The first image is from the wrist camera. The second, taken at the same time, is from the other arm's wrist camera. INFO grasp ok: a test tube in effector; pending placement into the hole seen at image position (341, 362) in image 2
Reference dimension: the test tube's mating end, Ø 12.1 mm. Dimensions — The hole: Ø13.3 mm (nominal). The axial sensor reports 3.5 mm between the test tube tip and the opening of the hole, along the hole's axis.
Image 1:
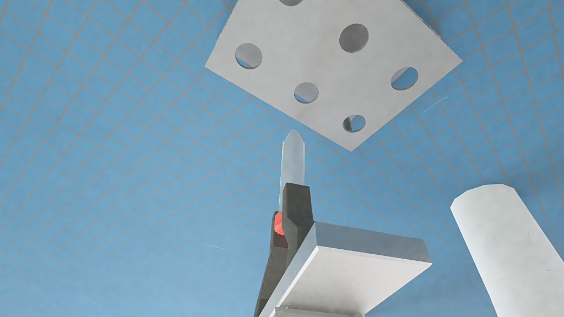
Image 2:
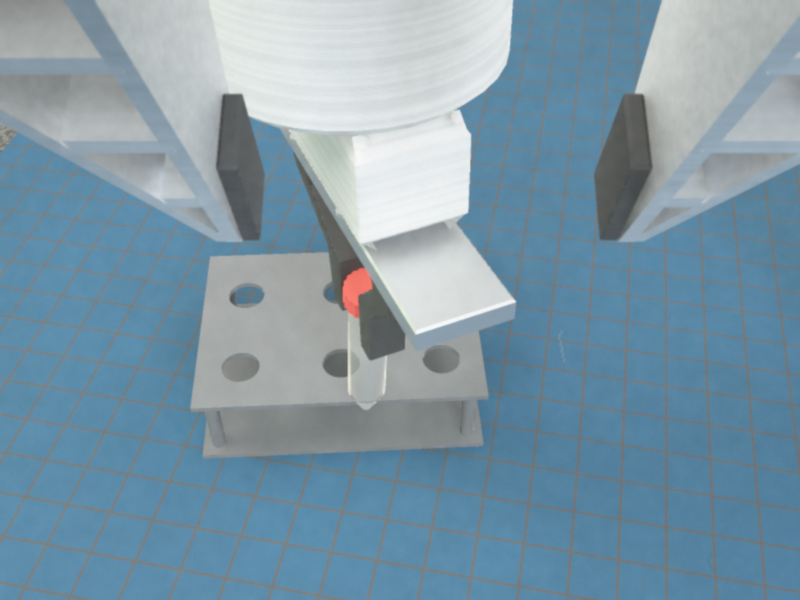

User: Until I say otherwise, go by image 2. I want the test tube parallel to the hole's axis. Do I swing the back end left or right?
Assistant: Left

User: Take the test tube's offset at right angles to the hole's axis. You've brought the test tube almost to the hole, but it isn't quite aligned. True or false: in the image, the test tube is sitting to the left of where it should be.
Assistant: False

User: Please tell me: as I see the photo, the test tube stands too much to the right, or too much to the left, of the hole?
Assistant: Too much to the right

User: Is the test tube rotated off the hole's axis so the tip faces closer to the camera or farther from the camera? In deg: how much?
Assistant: Farther, 5.4°

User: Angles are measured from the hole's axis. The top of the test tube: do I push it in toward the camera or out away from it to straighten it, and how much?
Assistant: Out away from the camera, 5.4 degrees

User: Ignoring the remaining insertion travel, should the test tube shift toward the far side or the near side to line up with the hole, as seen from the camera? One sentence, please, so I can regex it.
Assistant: It should shift toward the far side.
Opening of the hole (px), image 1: (306, 93)
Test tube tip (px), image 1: (293, 130)
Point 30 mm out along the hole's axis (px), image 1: (308, 129)
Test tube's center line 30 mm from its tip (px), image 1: (292, 171)
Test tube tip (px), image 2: (365, 406)
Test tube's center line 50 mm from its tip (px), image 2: (369, 313)
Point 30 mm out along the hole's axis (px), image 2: (337, 303)
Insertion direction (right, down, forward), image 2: [0.00, 0.70, 0.71]
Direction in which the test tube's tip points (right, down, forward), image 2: [-0.05, 0.63, 0.77]
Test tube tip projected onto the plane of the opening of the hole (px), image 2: (366, 412)
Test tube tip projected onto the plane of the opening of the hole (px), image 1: (293, 126)

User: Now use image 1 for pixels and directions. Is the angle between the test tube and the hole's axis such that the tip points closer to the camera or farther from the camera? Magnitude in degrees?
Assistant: Closer, 5.6°

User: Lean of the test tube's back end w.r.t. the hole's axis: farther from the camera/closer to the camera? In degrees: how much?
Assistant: Farther, 5.6°
